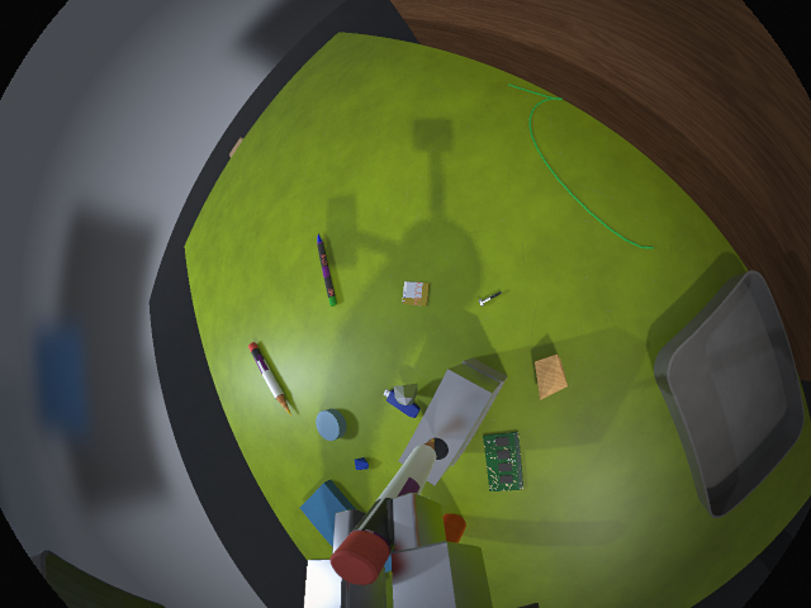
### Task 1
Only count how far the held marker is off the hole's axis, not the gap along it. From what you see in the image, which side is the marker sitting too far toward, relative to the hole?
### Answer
The left

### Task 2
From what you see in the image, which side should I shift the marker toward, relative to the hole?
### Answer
The right

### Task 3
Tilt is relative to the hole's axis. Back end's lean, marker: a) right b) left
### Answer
a

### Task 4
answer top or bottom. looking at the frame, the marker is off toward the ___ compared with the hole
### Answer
top

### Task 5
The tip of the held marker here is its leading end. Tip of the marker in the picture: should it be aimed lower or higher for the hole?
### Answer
higher
